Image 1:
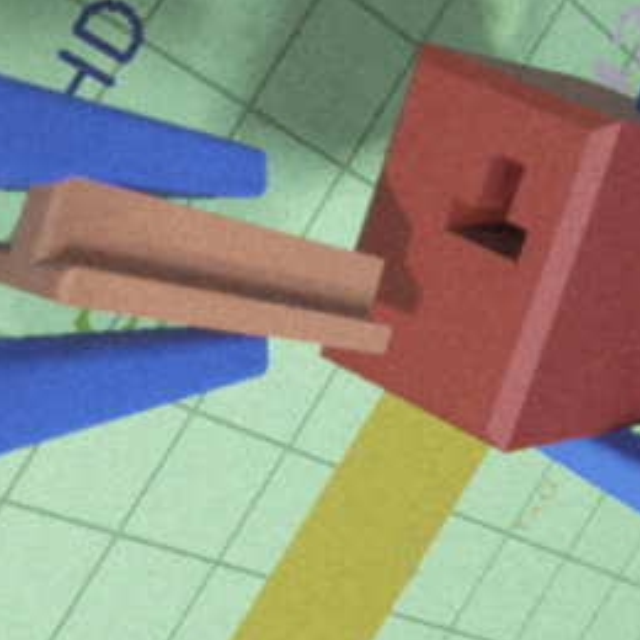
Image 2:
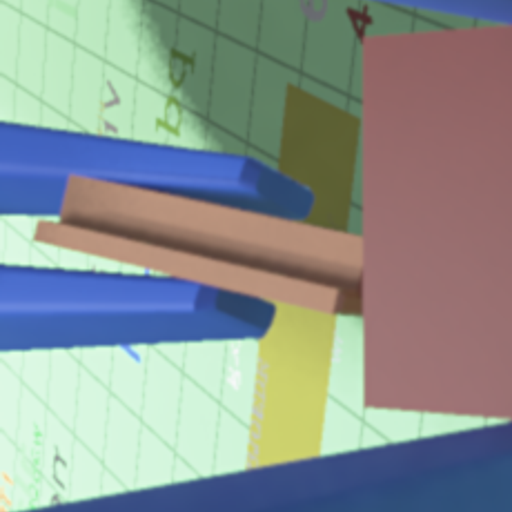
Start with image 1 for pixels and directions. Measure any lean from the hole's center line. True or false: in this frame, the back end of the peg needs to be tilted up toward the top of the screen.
False
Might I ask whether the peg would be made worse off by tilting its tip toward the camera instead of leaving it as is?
No
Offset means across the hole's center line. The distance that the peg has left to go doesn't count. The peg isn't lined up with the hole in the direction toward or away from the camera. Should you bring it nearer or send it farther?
Nearer
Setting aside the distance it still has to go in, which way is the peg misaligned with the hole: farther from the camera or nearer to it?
Farther
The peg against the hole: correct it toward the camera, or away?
toward the camera
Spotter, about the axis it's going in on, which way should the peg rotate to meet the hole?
Clockwise
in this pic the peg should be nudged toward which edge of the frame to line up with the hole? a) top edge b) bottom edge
a
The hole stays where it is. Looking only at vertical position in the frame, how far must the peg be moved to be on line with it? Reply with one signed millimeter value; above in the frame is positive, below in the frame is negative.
+8 mm
